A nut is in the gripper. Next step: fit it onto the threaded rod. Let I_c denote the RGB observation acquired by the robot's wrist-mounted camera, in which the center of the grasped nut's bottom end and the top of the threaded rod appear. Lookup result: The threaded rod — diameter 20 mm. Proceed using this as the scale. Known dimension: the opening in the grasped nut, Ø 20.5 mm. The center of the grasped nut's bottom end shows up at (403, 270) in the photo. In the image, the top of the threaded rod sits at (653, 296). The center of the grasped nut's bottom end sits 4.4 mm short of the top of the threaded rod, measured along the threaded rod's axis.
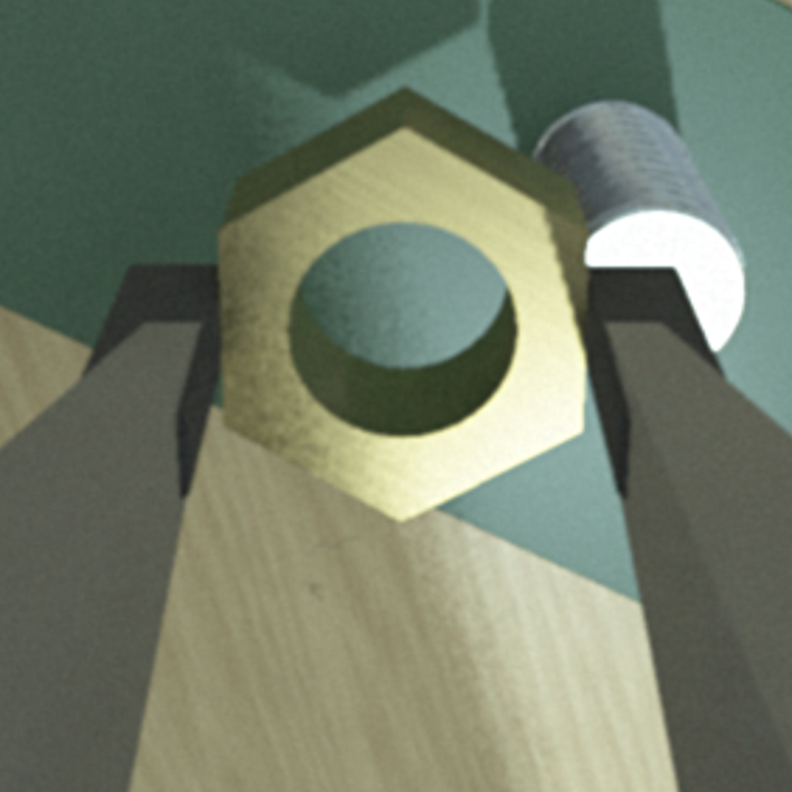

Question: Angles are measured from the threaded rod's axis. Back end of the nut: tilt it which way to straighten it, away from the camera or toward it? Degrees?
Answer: Away from the camera, 4°
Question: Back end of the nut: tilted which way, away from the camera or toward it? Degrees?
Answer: Toward the camera, 4°
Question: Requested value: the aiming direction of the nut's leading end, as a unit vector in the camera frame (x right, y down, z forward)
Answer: [0.00, -0.32, 0.95]
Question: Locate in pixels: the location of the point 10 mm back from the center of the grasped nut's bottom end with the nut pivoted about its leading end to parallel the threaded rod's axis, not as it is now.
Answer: (405, 312)
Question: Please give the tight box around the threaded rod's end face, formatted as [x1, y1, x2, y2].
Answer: [564, 214, 741, 376]
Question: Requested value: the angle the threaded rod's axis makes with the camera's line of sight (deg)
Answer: 25
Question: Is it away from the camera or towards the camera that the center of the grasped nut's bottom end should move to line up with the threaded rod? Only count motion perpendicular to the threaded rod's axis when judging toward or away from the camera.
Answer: Away
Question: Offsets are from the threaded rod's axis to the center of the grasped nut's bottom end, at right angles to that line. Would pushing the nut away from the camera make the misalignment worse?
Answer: No
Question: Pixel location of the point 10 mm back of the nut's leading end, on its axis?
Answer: (403, 305)
